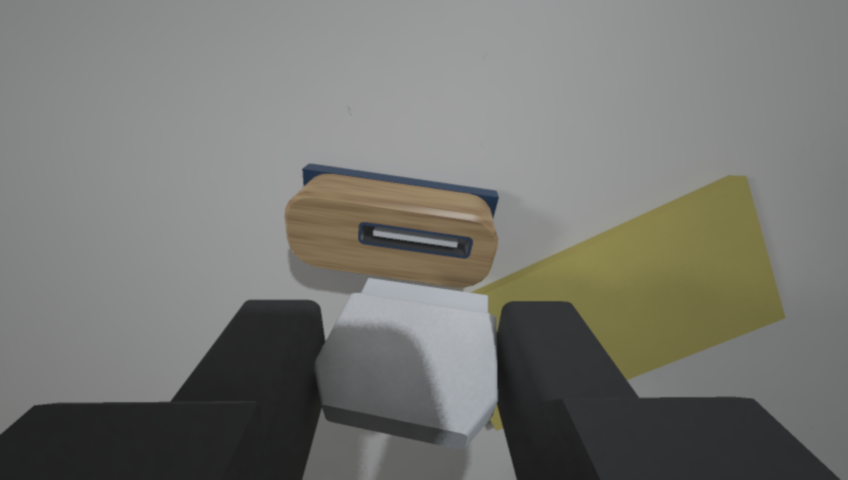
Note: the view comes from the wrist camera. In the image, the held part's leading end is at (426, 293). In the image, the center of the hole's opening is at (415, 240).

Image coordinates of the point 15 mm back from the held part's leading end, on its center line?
(412, 347)
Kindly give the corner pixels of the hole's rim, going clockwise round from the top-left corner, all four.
(362, 224), (470, 240), (466, 256), (361, 241)
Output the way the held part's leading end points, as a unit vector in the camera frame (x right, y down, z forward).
[0.18, -0.56, 0.81]
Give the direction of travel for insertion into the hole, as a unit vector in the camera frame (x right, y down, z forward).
[0.06, -0.51, 0.86]
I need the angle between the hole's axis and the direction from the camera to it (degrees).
31
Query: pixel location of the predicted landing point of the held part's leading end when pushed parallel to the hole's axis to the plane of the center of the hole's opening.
(429, 258)
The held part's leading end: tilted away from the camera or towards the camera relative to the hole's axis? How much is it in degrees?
5° towards
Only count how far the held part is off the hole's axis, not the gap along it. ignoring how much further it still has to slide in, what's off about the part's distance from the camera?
it's too far
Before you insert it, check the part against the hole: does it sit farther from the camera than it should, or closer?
Farther
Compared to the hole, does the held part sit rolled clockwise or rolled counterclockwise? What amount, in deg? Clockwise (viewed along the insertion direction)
5° counterclockwise
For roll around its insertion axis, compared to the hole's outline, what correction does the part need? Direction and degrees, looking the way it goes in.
Clockwise 5°
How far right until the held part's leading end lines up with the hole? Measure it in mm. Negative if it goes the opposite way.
-4.4
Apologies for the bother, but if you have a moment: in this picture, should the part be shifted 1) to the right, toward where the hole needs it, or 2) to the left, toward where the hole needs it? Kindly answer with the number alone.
2
